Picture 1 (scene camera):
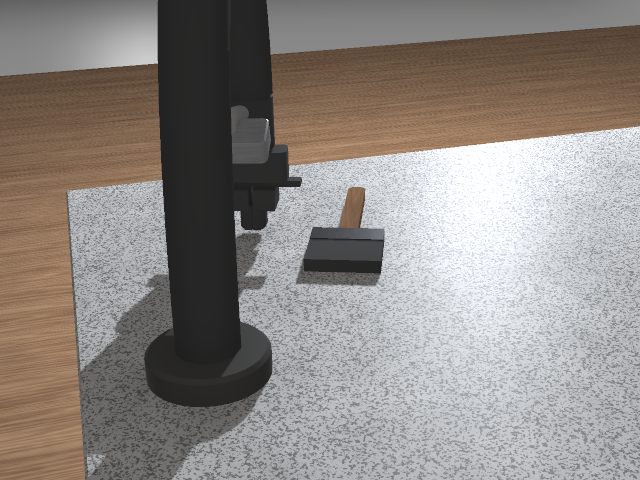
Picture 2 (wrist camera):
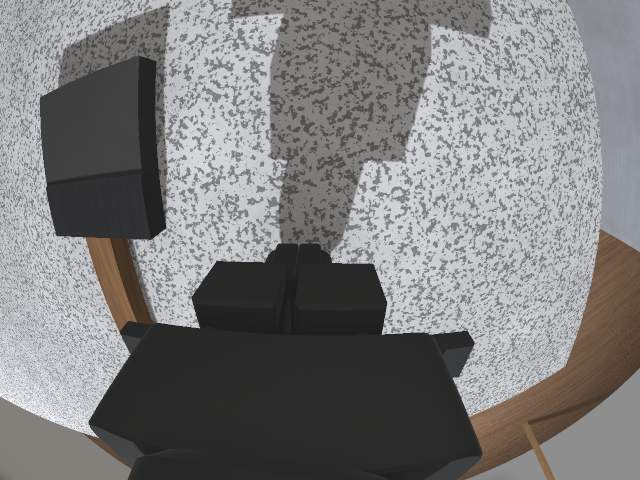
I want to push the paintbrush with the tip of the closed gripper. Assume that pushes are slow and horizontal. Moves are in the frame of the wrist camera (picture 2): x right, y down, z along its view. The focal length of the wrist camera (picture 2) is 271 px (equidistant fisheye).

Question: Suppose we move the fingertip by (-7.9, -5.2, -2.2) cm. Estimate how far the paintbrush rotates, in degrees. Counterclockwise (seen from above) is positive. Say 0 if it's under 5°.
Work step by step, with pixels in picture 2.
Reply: The push goes from (299, 273) to (107, 145).
In picture 2, it goes mostly left.
The center of mass is at (102, 224).
The push's line passes above the center of mass.
Pushing left, above the center of mass, turns it counterclockwise.
Answer: 19
